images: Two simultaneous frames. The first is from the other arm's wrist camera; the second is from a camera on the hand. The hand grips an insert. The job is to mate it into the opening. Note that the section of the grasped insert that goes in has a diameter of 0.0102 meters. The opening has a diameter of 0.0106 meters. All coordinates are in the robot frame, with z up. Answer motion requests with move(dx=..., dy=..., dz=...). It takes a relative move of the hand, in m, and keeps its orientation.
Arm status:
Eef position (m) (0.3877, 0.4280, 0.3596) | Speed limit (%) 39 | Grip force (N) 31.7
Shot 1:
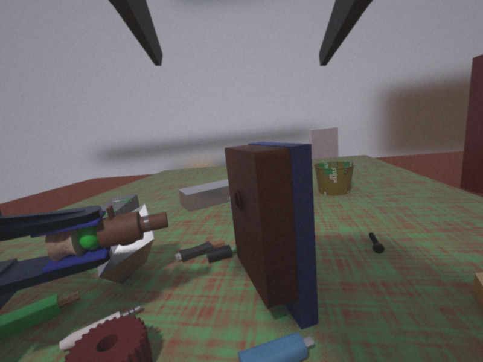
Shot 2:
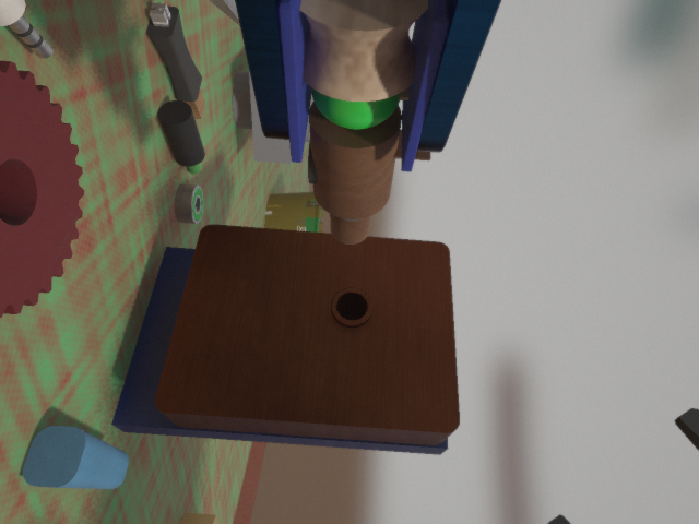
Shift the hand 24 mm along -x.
move(dx=-0.0240, dy=0.0000, dz=0.0000)
